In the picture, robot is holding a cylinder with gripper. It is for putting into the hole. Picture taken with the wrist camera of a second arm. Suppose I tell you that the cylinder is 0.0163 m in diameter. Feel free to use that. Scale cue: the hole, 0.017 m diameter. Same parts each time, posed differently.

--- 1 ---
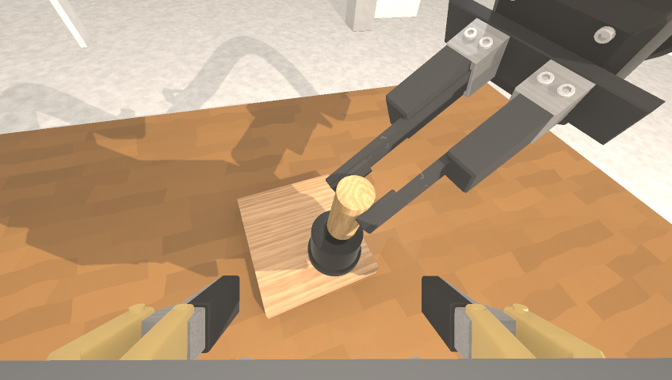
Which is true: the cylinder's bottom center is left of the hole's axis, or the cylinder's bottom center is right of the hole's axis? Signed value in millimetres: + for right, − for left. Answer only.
1.8

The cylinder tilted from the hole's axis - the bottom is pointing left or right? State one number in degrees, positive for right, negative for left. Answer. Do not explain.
-4

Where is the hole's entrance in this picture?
(337, 231)

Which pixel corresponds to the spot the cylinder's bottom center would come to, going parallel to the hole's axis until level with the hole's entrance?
(340, 231)

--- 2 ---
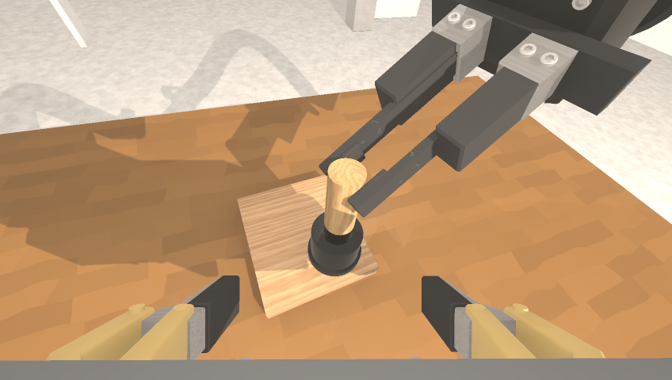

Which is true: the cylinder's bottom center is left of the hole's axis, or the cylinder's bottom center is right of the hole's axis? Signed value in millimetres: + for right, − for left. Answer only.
0.1

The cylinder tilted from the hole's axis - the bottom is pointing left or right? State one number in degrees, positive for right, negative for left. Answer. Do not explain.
0

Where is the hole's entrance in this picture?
(337, 231)

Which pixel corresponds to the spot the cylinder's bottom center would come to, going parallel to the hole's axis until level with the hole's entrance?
(337, 231)

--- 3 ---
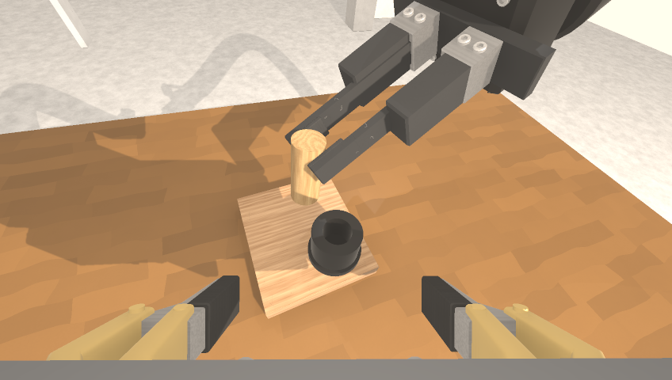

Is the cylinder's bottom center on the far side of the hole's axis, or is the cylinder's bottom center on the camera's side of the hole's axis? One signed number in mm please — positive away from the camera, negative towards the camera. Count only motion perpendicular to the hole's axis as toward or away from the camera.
17.5

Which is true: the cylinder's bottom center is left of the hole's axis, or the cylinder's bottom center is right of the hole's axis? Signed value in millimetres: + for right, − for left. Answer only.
-19.7

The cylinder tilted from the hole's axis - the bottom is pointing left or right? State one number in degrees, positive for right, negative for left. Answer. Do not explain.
-3

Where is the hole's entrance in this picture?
(337, 231)

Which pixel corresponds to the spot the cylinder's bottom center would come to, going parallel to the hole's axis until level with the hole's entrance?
(305, 203)

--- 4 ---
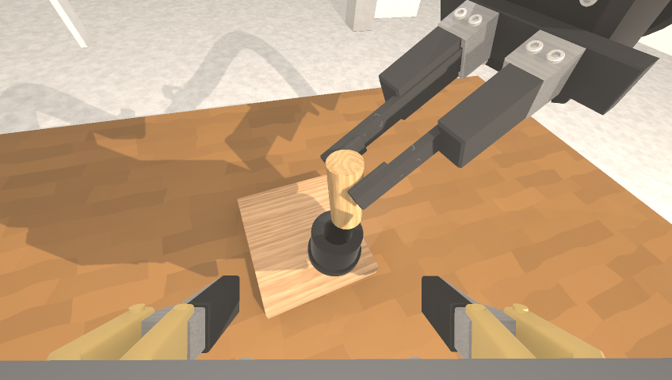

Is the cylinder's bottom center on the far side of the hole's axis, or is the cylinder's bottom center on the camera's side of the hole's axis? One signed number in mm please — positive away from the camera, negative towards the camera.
3.1

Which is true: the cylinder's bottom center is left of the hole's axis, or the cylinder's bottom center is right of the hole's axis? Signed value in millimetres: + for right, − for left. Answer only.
3.3

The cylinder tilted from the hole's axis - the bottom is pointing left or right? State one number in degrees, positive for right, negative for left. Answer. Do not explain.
8

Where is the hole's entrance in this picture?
(337, 231)

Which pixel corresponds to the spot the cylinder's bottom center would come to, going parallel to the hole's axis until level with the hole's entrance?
(343, 227)

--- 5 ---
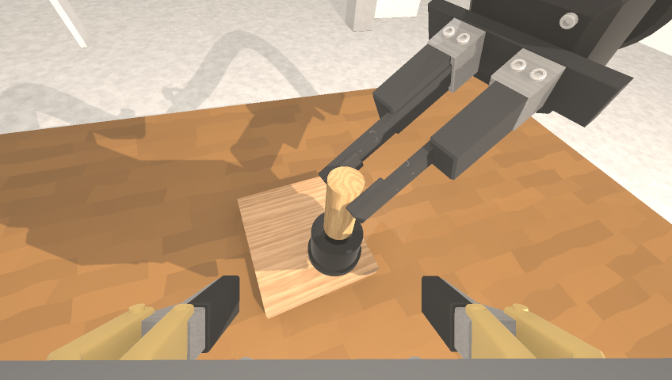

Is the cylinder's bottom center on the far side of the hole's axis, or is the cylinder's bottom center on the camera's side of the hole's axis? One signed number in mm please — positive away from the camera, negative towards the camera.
0.2

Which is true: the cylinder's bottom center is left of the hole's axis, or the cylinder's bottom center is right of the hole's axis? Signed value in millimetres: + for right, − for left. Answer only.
0.1

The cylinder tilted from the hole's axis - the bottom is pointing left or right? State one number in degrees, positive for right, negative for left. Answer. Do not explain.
0

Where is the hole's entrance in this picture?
(337, 231)

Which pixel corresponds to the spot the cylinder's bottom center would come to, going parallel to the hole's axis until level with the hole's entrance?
(337, 230)

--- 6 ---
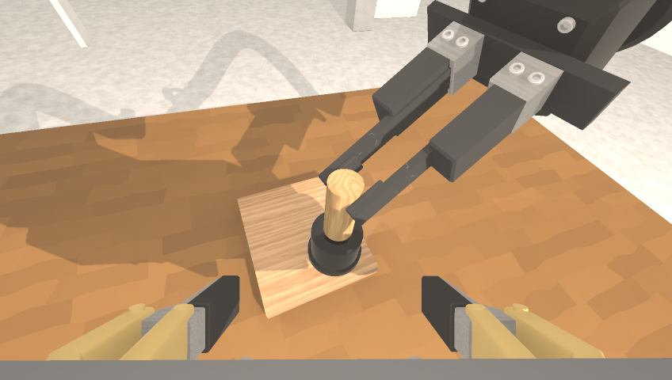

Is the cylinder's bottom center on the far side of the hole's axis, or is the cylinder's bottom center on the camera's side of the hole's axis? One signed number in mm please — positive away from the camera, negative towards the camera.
0.0

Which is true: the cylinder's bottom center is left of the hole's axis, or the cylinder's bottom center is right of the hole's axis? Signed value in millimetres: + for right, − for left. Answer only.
0.0

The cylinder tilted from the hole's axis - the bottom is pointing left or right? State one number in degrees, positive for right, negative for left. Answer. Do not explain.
0

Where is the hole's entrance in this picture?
(337, 231)

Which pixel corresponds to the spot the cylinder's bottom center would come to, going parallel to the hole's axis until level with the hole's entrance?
(337, 231)

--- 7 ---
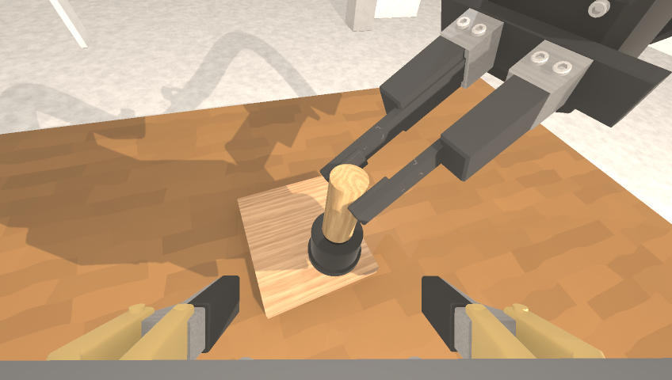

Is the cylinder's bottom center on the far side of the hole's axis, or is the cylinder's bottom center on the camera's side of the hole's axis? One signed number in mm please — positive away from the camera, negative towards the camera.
-4.5

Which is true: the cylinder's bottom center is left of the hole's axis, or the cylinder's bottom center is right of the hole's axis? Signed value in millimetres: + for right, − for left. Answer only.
-0.1

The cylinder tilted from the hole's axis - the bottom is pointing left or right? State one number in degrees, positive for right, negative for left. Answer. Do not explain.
-2

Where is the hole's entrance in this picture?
(337, 231)

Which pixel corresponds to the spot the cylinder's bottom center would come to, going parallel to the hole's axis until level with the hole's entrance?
(336, 238)
